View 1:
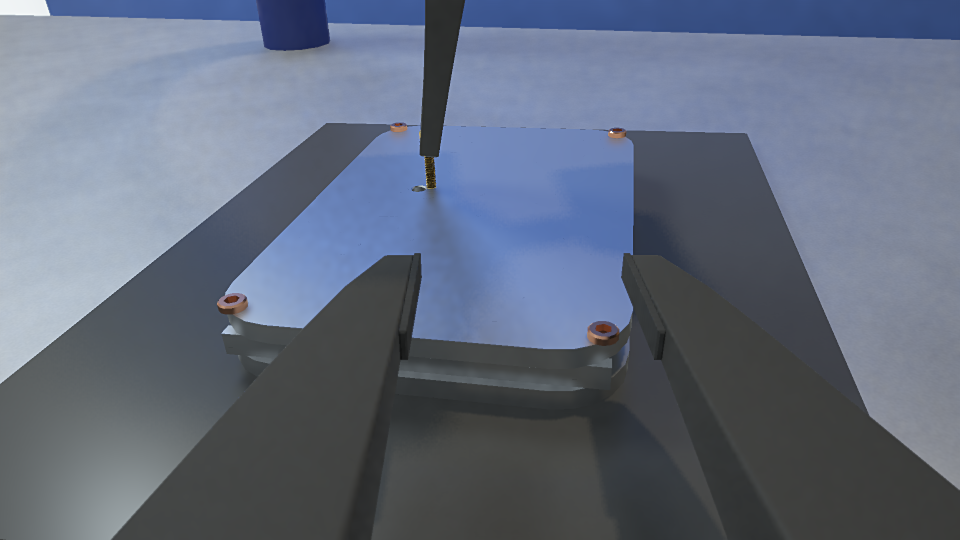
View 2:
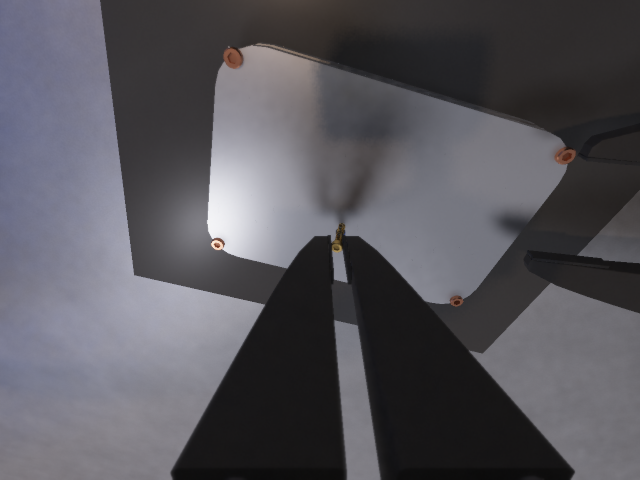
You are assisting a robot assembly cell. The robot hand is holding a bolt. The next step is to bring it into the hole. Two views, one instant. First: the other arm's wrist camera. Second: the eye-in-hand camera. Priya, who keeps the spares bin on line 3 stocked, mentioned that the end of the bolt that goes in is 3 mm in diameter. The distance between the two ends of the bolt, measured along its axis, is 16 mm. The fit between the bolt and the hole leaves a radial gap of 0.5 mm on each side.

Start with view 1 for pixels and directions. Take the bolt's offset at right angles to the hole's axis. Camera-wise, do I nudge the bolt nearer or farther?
farther
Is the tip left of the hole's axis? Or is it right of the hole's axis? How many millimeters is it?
Right, 3.6 mm
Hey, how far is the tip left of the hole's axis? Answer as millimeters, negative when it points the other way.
-3.6
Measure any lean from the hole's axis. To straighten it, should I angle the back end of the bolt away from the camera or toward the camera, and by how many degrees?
Toward the camera, 7 degrees
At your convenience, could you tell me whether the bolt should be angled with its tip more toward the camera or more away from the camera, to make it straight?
Away
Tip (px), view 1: (431, 187)
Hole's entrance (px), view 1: (418, 188)
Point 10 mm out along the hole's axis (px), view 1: (415, 155)
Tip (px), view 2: (342, 225)
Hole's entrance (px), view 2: (340, 232)
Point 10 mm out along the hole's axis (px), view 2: (340, 245)
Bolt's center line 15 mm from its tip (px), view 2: (337, 246)
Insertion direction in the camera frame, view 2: [0.07, -0.58, 0.81]
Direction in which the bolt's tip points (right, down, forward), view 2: [0.19, -0.57, 0.80]
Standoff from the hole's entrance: 0.3 mm
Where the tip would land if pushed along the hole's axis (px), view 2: (342, 225)
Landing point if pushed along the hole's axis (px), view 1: (431, 188)
